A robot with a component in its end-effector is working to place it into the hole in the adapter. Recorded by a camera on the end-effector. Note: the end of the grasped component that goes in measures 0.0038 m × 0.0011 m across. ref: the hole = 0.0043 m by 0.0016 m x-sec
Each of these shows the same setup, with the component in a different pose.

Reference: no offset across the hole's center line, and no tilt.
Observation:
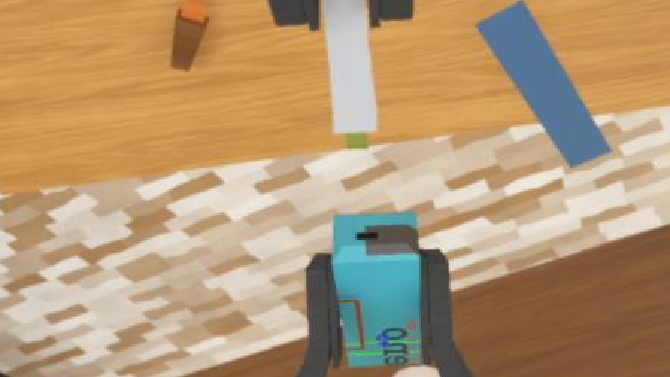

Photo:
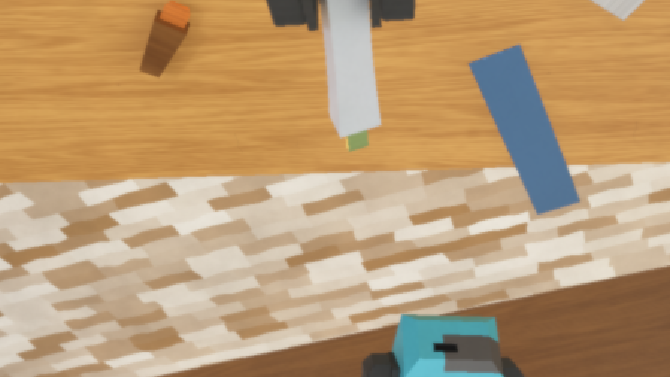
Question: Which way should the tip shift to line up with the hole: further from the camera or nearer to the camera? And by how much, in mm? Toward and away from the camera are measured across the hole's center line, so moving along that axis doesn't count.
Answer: nearer, 21 mm
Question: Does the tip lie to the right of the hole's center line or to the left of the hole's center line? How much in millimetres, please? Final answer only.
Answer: left, 24 mm
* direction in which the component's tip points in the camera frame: [0.05, 0.68, 0.73]

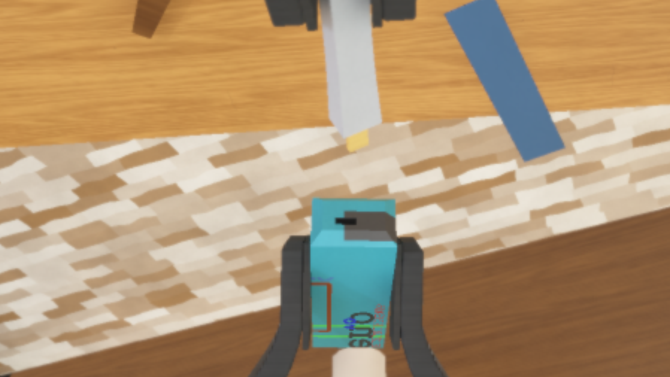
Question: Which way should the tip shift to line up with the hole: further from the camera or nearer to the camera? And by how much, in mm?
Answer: further, 2 mm
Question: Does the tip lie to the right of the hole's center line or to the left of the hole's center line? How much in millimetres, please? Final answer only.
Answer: right, 2 mm
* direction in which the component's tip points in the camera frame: [0.05, 0.68, 0.73]

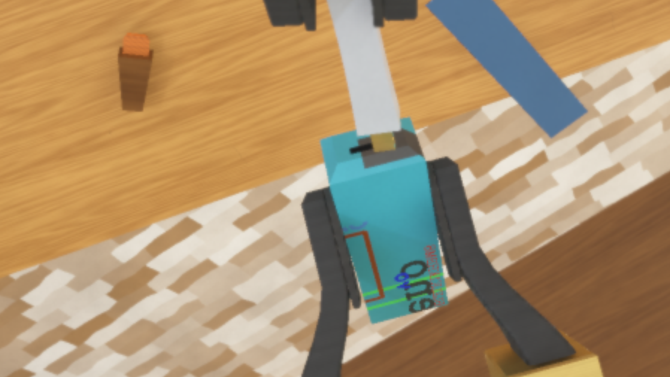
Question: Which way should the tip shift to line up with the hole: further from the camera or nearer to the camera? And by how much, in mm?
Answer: further, 4 mm
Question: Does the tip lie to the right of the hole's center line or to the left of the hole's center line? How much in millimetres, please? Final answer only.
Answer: right, 4 mm
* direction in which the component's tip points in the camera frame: [0.16, 0.69, 0.70]

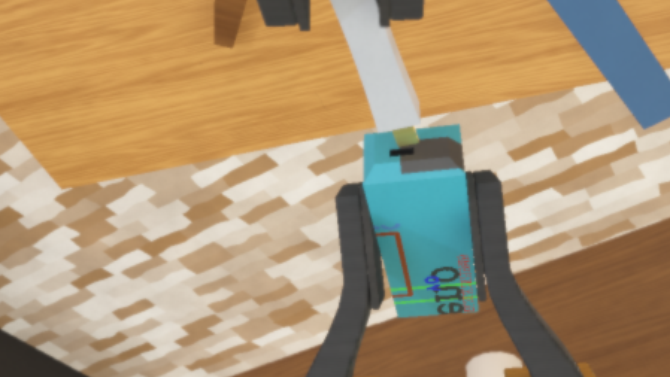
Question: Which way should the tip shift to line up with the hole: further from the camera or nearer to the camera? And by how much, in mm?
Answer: nearer, 1 mm
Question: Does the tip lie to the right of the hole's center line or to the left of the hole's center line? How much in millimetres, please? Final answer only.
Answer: right, 1 mm
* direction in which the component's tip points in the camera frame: [0.27, 0.66, 0.70]

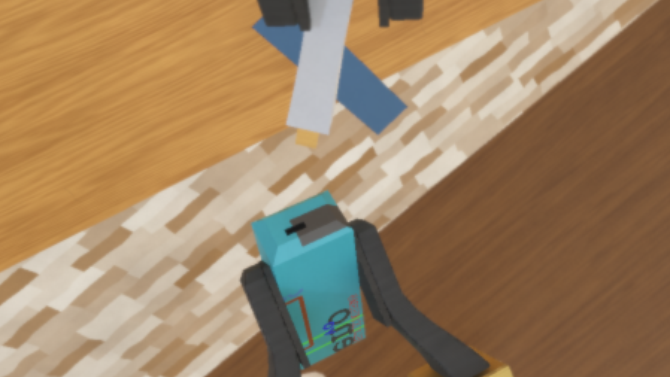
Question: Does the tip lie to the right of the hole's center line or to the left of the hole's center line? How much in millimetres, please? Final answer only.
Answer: right, 5 mm
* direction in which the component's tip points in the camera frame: [-0.19, 0.66, 0.72]

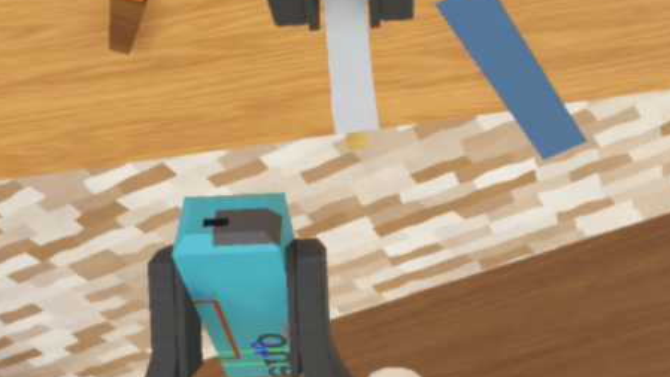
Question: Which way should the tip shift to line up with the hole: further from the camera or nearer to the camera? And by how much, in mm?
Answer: nearer, 8 mm
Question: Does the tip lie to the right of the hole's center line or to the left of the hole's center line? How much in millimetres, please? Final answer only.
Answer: right, 27 mm
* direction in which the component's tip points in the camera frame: [0.05, 0.68, 0.73]

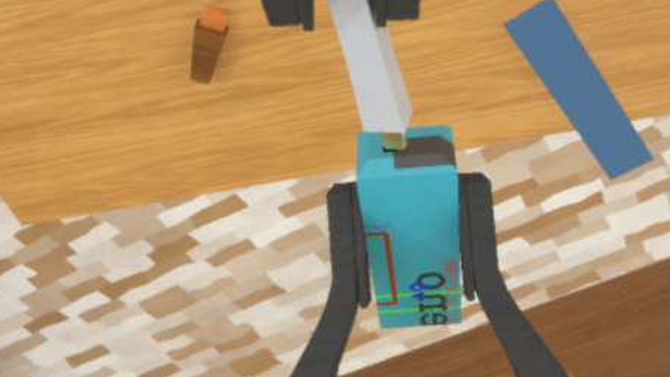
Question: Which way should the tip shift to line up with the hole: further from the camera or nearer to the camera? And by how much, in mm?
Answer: further, 2 mm
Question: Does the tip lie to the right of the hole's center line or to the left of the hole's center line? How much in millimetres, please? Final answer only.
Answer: 0 mm
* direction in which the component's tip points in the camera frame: [0.21, 0.69, 0.70]
